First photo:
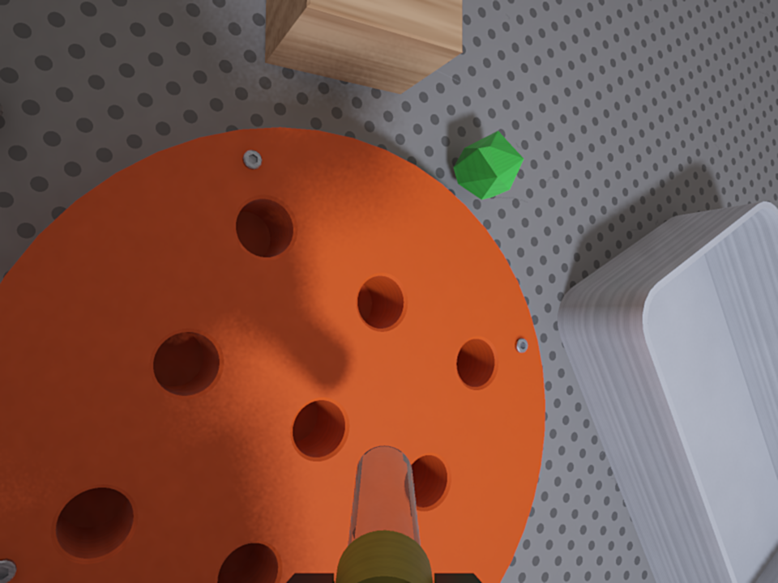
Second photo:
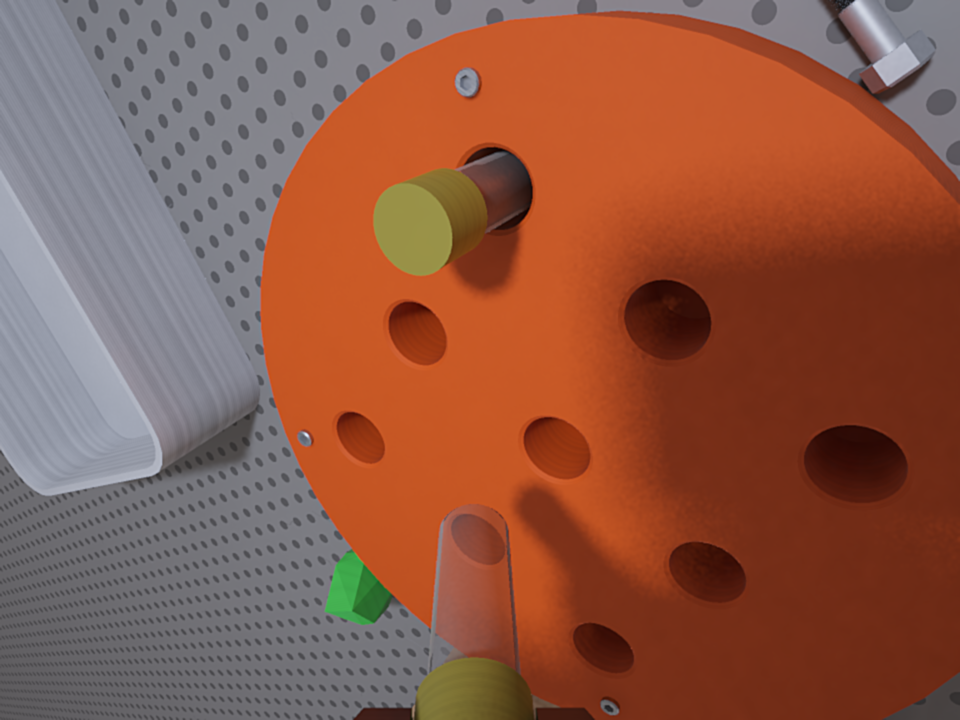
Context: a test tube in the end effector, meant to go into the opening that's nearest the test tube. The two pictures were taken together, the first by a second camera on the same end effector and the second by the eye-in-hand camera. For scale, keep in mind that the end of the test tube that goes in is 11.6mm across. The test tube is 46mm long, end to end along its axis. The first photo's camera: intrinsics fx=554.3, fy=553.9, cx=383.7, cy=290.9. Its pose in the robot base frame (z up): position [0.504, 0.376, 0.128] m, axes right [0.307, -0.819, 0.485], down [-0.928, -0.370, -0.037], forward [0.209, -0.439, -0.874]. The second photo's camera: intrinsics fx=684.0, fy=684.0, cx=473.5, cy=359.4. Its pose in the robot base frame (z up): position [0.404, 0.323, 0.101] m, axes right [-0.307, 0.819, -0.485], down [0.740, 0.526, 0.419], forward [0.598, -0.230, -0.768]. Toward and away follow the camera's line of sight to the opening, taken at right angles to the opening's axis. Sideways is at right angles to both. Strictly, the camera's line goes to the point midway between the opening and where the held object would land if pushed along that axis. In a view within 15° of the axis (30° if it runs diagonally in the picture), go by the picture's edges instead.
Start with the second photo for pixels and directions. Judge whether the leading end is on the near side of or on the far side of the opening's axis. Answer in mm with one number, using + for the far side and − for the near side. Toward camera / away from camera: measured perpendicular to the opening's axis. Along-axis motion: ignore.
-2.1
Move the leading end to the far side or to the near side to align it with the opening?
far side
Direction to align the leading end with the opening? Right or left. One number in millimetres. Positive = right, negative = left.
+2.6
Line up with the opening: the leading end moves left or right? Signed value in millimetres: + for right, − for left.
+2.6
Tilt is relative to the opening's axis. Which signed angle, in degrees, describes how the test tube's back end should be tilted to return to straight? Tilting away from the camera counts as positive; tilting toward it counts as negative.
+22.2°
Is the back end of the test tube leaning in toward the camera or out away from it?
toward
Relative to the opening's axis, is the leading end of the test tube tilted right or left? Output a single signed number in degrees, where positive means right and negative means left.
-21.0
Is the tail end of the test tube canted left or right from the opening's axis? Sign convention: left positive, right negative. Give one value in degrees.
-21.0
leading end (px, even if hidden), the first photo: (384, 470)
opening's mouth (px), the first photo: (320, 429)
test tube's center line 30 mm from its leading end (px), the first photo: (384, 553)
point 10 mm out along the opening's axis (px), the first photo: (336, 436)
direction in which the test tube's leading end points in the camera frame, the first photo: [0.00, -0.11, 0.99]
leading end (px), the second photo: (474, 530)
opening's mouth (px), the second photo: (554, 450)
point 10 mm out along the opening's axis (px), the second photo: (533, 478)
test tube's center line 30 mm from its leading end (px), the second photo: (474, 668)
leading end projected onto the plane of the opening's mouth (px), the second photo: (549, 436)
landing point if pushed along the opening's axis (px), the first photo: (325, 440)
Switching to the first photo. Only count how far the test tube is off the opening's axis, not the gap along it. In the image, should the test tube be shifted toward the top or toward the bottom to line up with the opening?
Toward the top
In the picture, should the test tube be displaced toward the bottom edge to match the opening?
No
